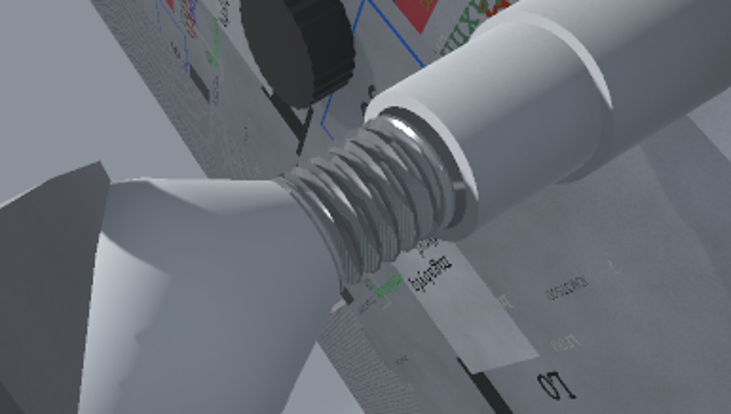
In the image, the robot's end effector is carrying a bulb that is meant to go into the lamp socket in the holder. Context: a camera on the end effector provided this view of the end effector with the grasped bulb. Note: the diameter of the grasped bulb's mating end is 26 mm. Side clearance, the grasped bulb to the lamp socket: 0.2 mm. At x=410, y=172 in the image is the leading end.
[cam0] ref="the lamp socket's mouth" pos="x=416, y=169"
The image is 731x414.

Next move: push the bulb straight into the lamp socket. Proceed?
Yes. It's lined up and straight, so slide it straight in.
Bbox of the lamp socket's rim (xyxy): [372, 106, 466, 229]
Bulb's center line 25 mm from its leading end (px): x=302, y=238
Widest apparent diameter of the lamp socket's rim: 137 px
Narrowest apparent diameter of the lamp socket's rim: 70 px
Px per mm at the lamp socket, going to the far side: 2.6
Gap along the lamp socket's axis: 1.2 mm
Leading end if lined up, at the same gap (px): x=411, y=172
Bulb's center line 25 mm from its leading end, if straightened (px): x=302, y=236
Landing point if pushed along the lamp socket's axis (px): x=415, y=169
